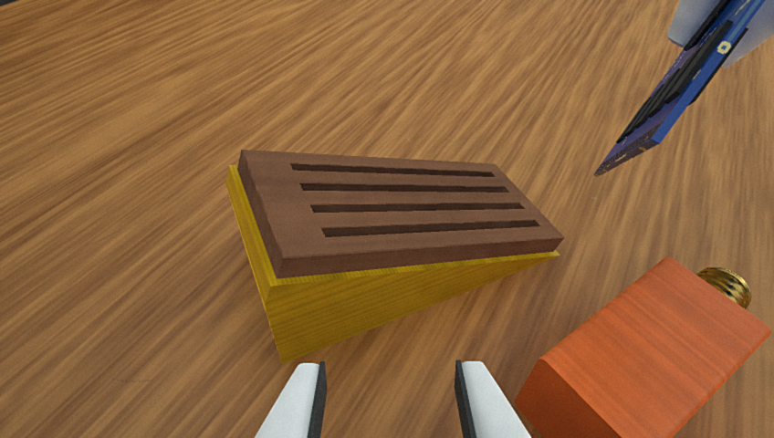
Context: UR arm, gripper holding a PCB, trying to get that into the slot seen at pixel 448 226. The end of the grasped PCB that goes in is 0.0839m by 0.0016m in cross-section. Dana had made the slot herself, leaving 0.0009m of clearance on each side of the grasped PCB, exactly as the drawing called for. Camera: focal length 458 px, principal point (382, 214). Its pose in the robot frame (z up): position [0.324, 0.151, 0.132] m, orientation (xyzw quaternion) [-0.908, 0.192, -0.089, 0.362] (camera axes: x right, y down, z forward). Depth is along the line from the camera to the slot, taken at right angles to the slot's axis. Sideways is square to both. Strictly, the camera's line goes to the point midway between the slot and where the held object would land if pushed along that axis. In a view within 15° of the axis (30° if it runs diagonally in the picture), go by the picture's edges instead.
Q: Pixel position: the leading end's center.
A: (615, 164)
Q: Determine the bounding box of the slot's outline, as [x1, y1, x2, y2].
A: [322, 219, 540, 236]
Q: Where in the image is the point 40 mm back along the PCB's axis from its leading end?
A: (716, 24)
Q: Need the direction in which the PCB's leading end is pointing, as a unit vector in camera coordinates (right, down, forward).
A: [-0.52, 0.83, 0.18]
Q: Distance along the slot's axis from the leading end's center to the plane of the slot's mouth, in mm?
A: 40.5 mm
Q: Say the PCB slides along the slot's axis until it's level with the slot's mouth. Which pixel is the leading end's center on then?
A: (531, 271)
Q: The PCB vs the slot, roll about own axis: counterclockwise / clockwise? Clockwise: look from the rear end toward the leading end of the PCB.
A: Counterclockwise
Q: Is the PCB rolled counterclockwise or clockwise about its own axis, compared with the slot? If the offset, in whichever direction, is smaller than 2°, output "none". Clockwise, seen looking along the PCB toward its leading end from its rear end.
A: Counterclockwise
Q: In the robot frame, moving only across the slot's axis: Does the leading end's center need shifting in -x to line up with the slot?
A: Yes
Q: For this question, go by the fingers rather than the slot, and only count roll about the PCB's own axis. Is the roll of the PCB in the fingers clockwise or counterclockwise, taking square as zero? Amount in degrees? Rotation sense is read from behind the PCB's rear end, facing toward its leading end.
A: Counterclockwise, 7°
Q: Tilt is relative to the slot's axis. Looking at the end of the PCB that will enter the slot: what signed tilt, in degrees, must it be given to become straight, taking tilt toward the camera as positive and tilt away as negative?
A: -25°
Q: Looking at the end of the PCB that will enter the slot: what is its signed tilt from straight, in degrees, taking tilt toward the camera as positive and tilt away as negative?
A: 25°
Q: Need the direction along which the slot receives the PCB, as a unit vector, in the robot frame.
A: [-0.36, 0.00, -0.93]
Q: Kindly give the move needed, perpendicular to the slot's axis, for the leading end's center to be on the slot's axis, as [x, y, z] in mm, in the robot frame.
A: [-18.5, 21.0, 7.1]
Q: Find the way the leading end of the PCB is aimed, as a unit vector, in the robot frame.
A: [-0.66, -0.22, -0.72]
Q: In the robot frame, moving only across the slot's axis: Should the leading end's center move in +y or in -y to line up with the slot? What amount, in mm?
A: +y, 21.0 mm
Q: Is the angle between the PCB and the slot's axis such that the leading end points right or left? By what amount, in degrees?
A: 0°
